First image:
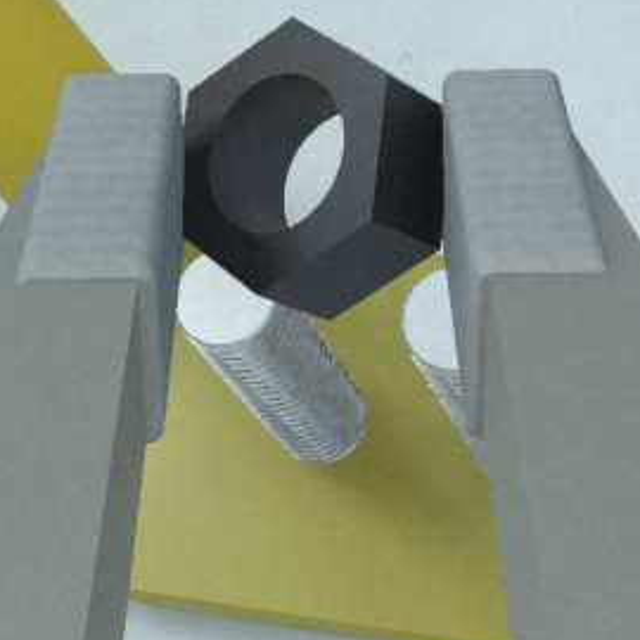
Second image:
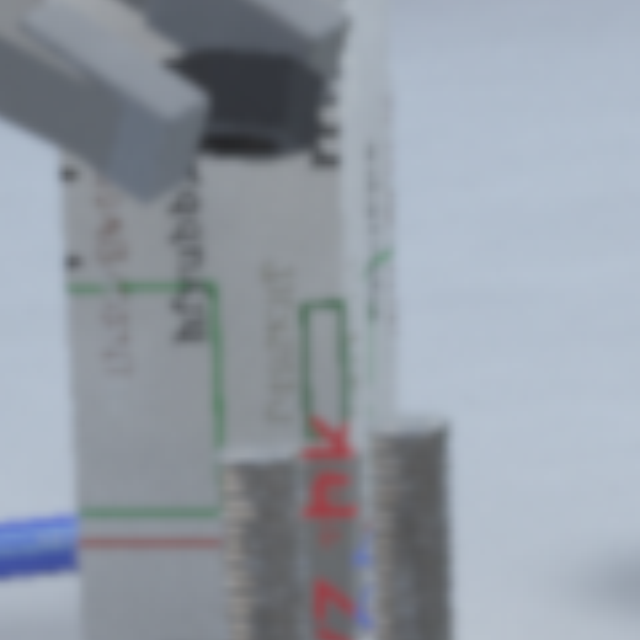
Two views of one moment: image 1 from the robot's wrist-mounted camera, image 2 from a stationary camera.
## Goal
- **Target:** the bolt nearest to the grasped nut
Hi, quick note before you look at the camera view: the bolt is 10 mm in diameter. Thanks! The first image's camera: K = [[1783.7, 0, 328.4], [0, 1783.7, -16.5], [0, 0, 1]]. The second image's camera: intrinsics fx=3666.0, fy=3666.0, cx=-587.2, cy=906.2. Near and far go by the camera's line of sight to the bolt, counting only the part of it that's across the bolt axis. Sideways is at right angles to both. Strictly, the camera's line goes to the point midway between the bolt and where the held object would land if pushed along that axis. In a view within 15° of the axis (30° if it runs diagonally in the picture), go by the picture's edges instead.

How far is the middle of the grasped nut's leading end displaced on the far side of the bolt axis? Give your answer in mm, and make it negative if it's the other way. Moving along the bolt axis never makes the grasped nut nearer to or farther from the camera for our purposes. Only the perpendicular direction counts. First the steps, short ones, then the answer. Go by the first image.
The first image: lower end at [347, 185], bolt at [456, 317]
The second image: lower end at [233, 144], bolt at [259, 448]
Let g be the gap along the axis, d the offset away from the first image's camera, and s the offset to the right in the first image
s ≈ -2.5 mm
In the first image it looks 11.1 mm out along the axis: 0.4 g + 0.92 d + 0.02 s = 11.1
In the second image it looks 34.0 mm out along the axis: 0.98 g - 0.05 d - 0.17 s = 34.0
Solving: g = 34.1 mm, d = -2.7 mm
So: -2.7
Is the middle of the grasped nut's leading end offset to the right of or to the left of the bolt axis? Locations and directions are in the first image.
Left
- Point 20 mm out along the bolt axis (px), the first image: [406, 221]
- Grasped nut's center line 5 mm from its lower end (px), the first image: [305, 166]
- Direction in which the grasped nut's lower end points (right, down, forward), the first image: [0.56, 0.34, 0.76]
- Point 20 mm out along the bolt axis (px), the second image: [253, 271]
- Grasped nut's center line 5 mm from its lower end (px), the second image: [238, 100]
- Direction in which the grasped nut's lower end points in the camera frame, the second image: [-0.12, 0.99, -0.01]
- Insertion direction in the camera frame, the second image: [0.10, 0.95, 0.28]
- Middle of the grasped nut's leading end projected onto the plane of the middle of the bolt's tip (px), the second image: [243, 444]
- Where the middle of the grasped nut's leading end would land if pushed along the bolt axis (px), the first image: [444, 357]
